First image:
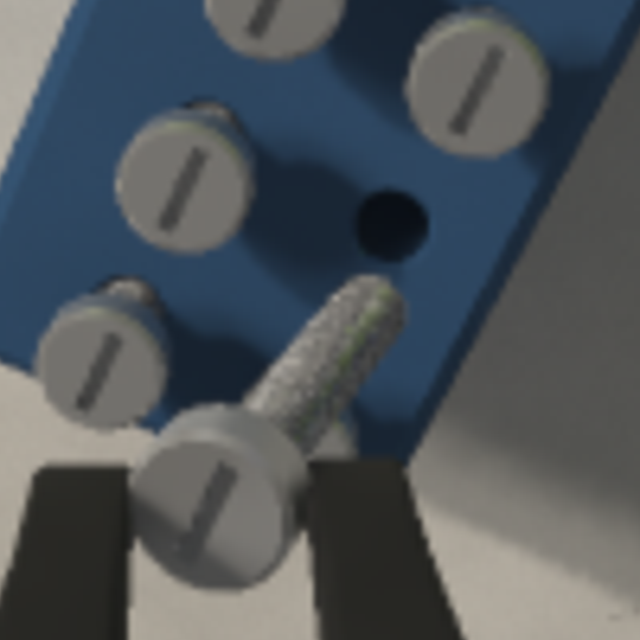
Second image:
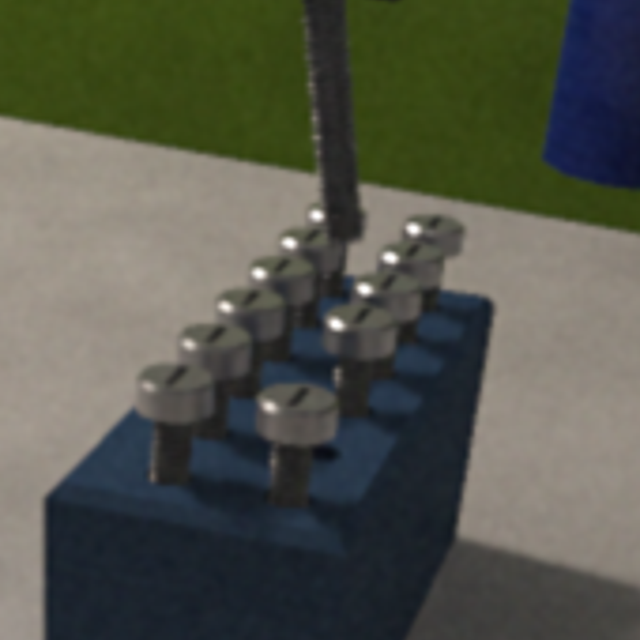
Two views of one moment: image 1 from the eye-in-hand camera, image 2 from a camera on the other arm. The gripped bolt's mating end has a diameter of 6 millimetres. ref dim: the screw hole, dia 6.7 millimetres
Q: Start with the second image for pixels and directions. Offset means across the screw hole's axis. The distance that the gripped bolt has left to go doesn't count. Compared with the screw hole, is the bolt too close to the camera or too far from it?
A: Too far
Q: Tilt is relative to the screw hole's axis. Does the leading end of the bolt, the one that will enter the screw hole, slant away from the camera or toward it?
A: away
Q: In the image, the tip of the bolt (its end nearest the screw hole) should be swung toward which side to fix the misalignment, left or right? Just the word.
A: left
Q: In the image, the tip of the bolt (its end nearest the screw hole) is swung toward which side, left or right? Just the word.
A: right
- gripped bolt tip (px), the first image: (371, 309)
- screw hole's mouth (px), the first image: (391, 228)
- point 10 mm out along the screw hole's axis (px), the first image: (384, 263)
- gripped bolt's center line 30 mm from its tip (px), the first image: (251, 458)
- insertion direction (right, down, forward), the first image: [0.12, -0.41, 0.90]
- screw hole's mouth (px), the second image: (321, 451)
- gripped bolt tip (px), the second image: (342, 237)
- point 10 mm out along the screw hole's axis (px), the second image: (328, 388)
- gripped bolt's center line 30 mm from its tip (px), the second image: (324, 10)
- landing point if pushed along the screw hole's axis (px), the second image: (319, 442)
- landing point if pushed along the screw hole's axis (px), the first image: (396, 192)
